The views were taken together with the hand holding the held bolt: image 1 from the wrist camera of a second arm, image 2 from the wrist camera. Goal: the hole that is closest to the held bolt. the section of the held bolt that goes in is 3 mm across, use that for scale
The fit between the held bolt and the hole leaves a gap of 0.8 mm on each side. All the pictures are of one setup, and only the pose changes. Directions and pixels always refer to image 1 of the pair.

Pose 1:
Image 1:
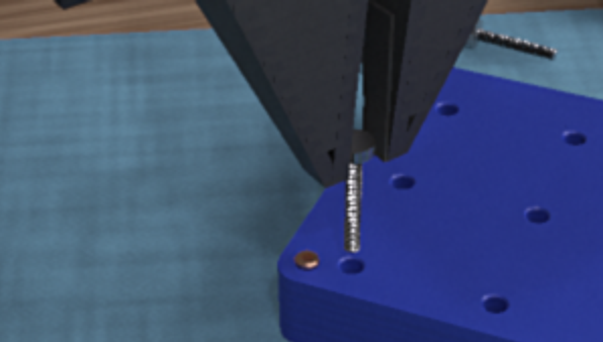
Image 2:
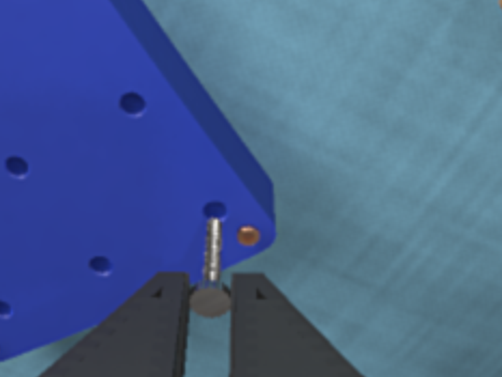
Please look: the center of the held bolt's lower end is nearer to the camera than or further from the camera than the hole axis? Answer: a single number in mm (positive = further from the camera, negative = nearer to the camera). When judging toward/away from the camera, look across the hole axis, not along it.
0.0

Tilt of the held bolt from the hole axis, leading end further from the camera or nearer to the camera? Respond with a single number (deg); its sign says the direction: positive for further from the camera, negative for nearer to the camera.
0

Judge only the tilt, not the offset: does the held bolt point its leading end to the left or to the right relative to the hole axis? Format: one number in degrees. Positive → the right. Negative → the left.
0
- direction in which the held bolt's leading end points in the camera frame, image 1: [0.00, 0.64, 0.77]

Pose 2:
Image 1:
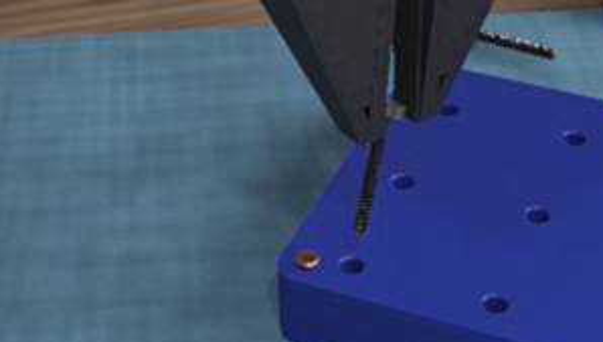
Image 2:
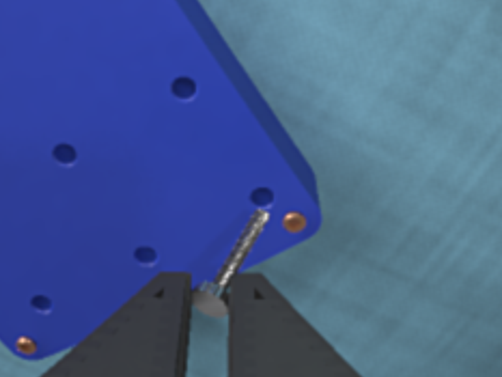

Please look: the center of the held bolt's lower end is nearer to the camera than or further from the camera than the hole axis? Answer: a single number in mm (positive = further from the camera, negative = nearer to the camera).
-1.4

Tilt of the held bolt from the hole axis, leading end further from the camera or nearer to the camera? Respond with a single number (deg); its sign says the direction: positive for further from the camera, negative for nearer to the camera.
-26

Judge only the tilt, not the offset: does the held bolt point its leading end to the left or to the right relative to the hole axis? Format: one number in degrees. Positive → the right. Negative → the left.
-10
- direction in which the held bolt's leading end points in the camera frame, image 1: [-0.19, 0.90, 0.40]

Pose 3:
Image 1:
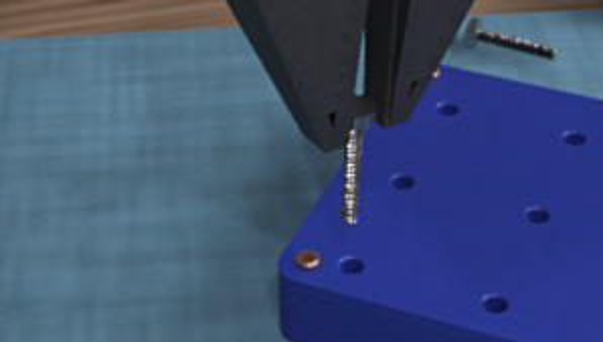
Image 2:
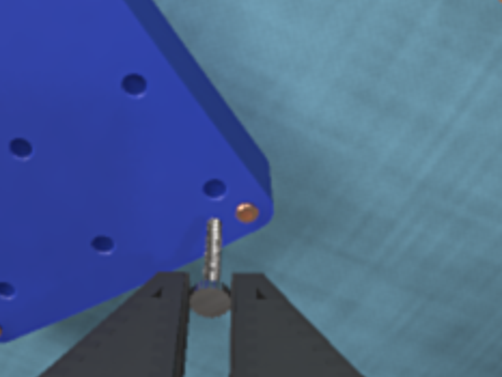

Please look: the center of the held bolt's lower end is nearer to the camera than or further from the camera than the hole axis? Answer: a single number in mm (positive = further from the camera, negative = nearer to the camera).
+0.8

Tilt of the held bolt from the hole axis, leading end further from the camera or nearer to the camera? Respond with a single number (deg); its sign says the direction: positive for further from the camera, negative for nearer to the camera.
0

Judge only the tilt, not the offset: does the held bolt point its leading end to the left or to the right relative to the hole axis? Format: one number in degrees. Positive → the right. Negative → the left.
-2
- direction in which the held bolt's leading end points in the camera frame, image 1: [-0.03, 0.65, 0.76]
